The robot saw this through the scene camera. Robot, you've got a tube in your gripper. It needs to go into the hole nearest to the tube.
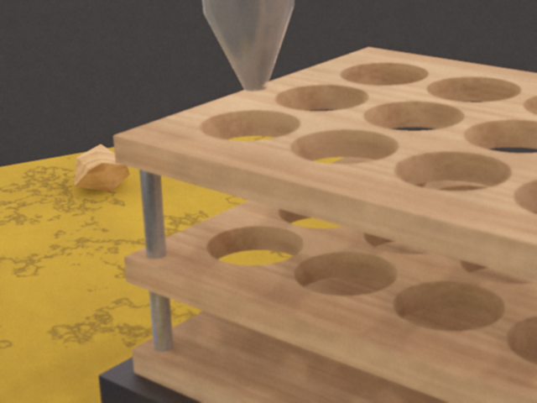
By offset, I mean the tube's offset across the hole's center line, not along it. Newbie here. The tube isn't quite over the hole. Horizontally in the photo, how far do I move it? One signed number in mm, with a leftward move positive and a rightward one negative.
+1.6 mm

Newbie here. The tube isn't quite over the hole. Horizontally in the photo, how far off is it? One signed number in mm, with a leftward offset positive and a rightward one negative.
-1.6 mm

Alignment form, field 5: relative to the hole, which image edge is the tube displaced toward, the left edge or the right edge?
Right edge

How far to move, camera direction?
3.9 mm away from the camera.

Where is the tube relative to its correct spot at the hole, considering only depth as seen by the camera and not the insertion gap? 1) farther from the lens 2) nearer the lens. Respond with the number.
2

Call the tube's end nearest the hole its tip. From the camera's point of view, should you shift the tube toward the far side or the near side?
The far side

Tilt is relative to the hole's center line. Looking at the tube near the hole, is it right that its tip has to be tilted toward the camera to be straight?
No

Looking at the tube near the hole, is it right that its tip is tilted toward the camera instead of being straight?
Yes

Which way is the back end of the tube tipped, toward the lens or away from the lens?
Away from the lens

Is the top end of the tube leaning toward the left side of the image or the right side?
Left side

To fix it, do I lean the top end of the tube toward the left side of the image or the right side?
Right side

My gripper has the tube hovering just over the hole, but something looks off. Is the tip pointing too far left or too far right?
Too far right.
